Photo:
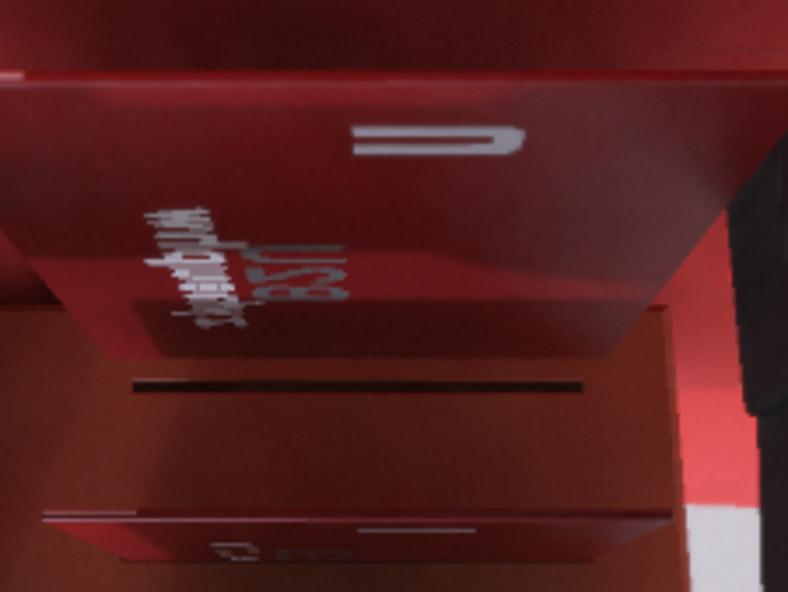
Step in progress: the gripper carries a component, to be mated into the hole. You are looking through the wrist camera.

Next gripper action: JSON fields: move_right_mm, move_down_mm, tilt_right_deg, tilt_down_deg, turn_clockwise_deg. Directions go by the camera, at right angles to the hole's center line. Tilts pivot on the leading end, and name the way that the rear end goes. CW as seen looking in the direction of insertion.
{"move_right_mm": 0.0, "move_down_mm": 0.0, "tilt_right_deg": 0, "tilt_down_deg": 0, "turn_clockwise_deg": 0}
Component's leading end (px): x=357, y=355
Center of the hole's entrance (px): x=357, y=386
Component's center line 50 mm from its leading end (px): x=355, y=237
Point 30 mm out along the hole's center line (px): x=357, y=338
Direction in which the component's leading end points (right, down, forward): [0.01, 0.37, 0.93]
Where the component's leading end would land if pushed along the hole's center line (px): x=357, y=386
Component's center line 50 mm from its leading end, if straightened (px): x=357, y=238
